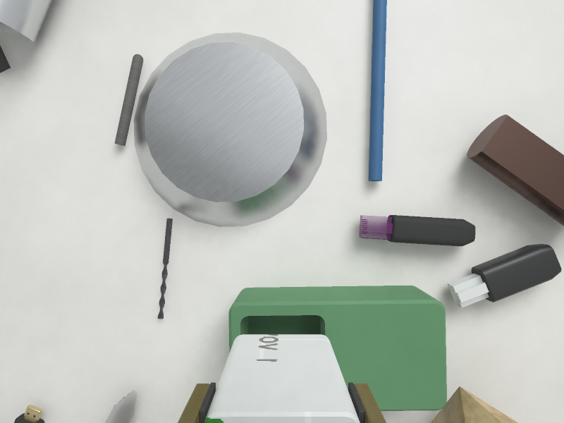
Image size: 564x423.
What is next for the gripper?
It's lined up and straight, so guide it straight in.
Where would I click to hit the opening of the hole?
x=282, y=341
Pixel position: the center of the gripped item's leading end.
x=281, y=363
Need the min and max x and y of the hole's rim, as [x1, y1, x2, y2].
[240, 315, 325, 368]
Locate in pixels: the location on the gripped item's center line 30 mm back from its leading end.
x=281, y=404
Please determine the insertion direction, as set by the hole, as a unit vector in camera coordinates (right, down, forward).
[0.03, 0.00, 1.00]
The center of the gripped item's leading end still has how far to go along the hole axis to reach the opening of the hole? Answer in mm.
23 mm
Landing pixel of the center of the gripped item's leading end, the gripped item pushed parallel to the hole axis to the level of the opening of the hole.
x=283, y=342
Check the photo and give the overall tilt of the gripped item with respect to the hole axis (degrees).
2°
